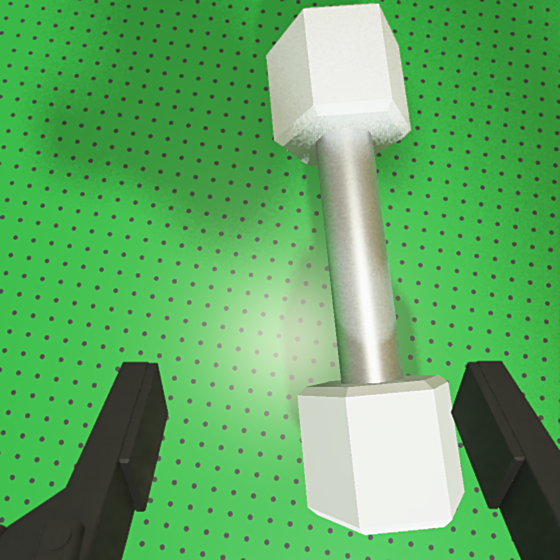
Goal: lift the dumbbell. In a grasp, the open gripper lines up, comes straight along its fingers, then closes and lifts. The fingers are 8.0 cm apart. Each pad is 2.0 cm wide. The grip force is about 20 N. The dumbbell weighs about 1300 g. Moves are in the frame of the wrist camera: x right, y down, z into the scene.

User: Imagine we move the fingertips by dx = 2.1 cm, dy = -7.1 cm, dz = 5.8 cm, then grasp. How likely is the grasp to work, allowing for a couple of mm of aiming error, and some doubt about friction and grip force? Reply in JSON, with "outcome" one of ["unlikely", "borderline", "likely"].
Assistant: {"outcome": "unlikely"}

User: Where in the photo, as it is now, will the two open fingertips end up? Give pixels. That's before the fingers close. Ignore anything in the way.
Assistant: (254, 176) and (453, 176)

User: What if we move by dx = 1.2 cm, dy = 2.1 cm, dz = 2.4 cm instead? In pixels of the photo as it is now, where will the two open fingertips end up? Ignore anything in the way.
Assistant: (219, 436) and (464, 434)

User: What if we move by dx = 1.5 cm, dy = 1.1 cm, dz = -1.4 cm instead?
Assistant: (211, 445) and (542, 444)

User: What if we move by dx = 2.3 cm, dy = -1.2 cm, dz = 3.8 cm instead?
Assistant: (254, 328) and (479, 327)

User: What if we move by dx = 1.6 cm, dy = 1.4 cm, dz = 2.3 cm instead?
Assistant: (233, 414) and (480, 413)

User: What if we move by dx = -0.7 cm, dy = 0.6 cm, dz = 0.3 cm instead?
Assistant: (142, 408) and (429, 407)

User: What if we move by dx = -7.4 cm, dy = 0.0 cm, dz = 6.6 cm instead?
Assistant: (26, 350) and (218, 349)

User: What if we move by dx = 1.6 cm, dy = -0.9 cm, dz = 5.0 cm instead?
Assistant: (239, 334) and (448, 333)
